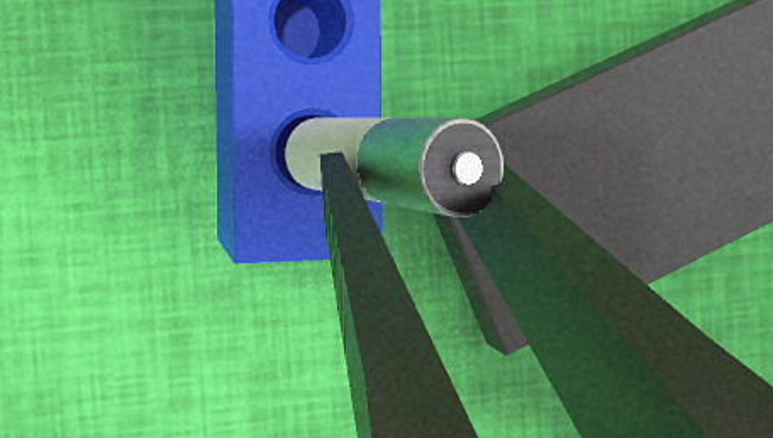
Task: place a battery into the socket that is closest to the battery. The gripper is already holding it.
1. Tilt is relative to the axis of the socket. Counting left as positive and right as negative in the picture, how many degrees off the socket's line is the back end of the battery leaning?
-11°
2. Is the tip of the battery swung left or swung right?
It's swung left.
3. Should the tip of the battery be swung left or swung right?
It should be swung right.
